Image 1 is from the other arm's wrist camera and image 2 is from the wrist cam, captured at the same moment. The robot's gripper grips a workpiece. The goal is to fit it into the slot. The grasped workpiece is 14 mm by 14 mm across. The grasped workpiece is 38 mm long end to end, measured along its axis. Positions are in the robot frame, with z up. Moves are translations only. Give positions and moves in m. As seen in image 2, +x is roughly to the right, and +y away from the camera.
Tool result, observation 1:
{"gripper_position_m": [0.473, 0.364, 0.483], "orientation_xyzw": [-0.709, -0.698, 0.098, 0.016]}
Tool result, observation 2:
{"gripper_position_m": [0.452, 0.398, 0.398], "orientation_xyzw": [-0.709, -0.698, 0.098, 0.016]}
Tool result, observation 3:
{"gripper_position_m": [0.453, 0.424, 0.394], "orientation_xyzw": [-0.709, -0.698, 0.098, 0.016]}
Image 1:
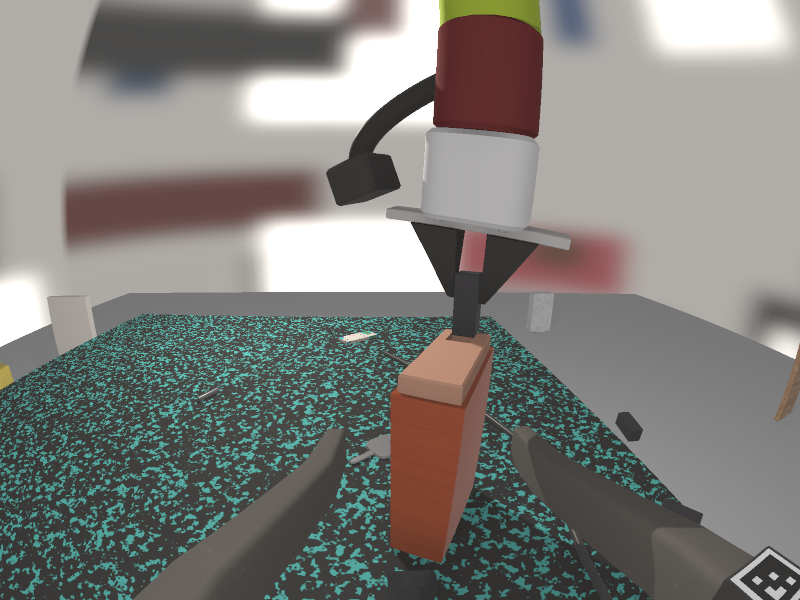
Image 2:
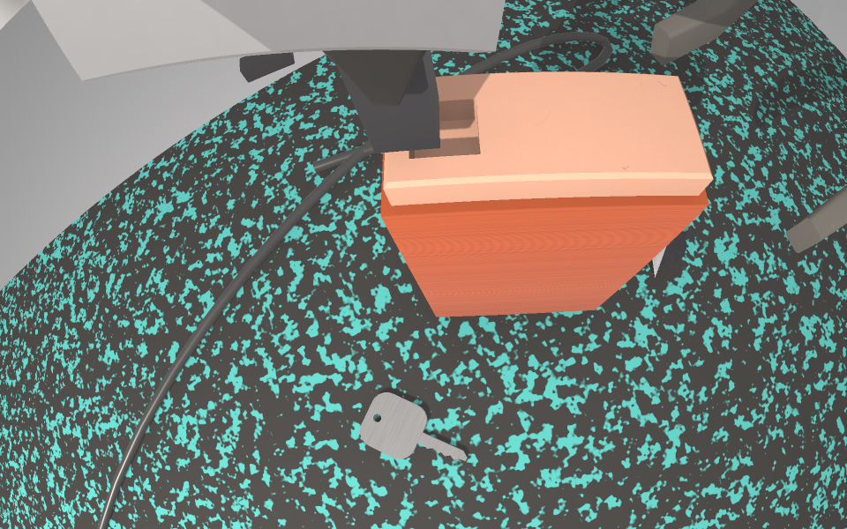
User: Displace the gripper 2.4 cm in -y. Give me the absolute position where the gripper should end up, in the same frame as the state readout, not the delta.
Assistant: [0.453, 0.400, 0.394]

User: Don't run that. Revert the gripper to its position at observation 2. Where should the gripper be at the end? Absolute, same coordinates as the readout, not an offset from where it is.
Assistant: [0.452, 0.398, 0.398]
